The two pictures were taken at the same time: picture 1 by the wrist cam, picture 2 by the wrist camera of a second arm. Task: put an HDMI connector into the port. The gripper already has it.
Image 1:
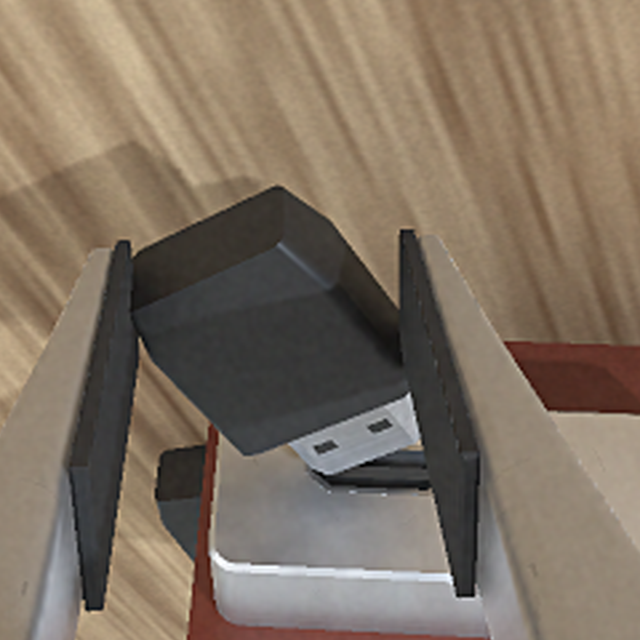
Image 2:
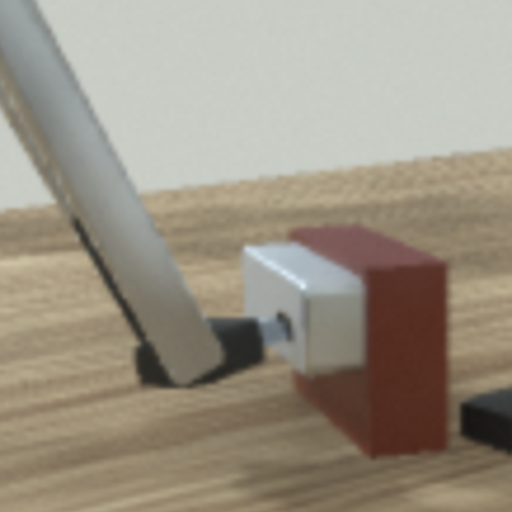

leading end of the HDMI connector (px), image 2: (263, 327)
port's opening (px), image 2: (284, 325)
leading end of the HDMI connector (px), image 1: (372, 443)
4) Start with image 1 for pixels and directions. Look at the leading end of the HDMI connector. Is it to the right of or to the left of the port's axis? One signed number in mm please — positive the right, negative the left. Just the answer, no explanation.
-0.9
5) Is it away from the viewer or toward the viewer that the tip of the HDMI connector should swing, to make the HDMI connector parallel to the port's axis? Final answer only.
away
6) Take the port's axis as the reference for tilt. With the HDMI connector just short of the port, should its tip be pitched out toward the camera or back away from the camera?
Back away from the camera
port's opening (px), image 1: (379, 468)
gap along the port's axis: 5.1 mm
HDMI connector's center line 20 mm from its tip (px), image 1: (268, 323)
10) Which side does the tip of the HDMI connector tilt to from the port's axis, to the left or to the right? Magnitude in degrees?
31° right
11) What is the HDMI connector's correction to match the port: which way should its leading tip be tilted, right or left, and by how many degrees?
Left, 31 degrees
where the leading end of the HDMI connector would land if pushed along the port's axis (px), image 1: (370, 469)
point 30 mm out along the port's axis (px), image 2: (152, 337)
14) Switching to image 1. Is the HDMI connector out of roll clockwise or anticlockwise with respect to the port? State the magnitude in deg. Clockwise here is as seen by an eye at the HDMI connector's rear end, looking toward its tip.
5° anticlockwise
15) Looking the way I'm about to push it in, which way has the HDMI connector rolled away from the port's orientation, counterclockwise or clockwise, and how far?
Counterclockwise, 5°.
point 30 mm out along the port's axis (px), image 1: (393, 290)
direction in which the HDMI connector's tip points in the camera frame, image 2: [0.74, -0.30, 0.60]
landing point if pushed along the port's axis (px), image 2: (285, 325)
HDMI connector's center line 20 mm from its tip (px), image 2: (197, 353)
